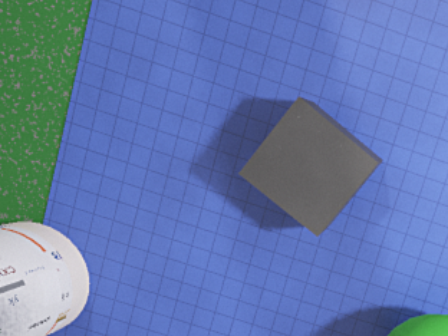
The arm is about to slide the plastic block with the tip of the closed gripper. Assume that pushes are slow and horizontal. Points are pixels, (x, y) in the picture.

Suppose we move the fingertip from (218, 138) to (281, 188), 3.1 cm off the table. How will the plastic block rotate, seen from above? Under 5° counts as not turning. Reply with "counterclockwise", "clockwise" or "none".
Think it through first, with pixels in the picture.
In the picture, it goes mostly right.
The center of mass is at (315, 166). Projected to the push's height, it's at (310, 167).
The push's line passes below the center of mass.
Pushing right, below the center of mass, turns it counterclockwise.
Answer: counterclockwise
